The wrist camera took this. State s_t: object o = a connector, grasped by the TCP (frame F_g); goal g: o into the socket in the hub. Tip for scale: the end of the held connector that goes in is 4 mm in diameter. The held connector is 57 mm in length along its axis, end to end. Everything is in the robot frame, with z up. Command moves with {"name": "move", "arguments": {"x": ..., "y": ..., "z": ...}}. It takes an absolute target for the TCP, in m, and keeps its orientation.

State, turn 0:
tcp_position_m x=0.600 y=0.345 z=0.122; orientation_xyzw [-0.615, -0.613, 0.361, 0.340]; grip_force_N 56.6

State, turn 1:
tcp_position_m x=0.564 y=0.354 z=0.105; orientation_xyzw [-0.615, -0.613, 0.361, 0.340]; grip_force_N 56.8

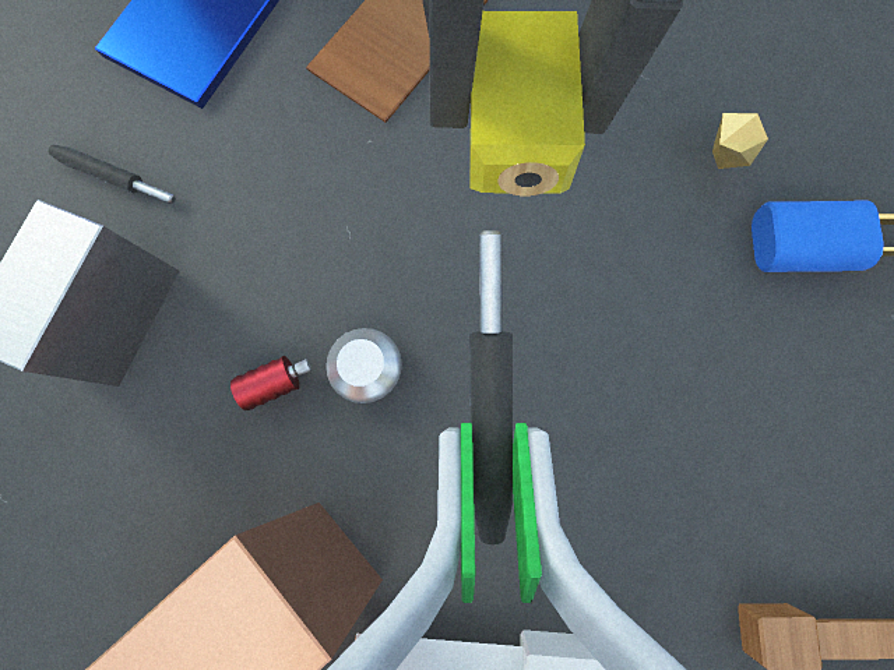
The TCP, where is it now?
x=0.564 y=0.354 z=0.105
